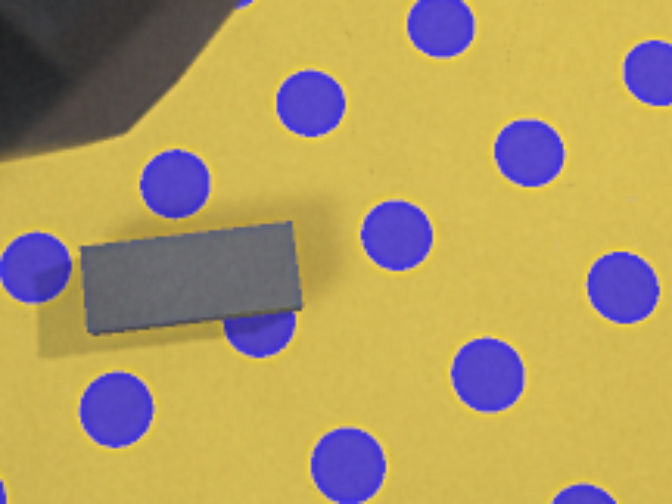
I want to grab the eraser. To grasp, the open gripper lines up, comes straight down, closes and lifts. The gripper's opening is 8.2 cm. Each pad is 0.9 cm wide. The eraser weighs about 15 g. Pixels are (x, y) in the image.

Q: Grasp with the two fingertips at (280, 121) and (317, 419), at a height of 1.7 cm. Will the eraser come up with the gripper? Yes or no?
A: No
